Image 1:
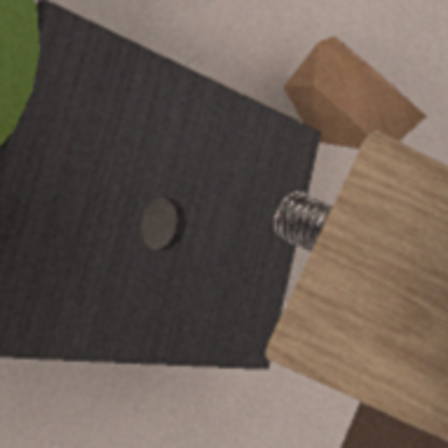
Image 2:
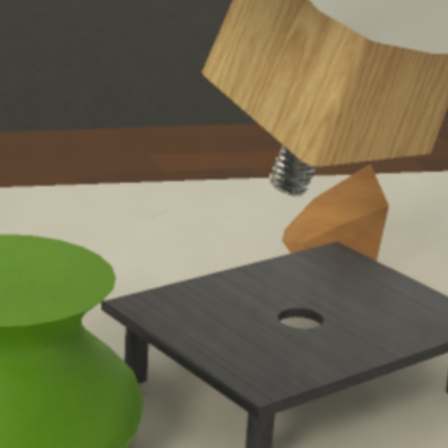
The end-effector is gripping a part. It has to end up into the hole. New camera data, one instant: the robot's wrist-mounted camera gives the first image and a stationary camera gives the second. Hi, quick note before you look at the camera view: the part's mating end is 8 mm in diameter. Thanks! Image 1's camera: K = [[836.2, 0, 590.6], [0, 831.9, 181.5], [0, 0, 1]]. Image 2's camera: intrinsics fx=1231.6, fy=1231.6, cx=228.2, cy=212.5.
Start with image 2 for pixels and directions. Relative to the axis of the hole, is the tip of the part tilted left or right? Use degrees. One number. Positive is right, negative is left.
-15
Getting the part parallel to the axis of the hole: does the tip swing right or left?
Right
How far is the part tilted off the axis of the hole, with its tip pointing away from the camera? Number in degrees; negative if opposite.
8
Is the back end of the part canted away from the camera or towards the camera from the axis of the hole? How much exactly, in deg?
8 degrees towards
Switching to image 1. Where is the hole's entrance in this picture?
(164, 224)
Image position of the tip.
(289, 213)
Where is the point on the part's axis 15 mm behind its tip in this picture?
(367, 250)
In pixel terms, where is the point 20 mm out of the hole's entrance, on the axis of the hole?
(258, 235)
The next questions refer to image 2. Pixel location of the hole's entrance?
(300, 318)
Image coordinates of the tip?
(287, 185)
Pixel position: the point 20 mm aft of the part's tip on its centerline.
(322, 97)
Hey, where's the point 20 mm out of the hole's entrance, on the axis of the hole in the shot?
(309, 226)
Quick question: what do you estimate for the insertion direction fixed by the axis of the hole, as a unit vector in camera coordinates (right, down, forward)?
[-0.06, 0.93, 0.36]
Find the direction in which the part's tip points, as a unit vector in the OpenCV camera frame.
[-0.31, 0.82, 0.49]
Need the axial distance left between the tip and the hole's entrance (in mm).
27.9
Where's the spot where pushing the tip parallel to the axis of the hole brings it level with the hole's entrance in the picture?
(276, 315)
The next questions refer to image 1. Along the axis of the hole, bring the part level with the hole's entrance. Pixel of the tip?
(154, 199)
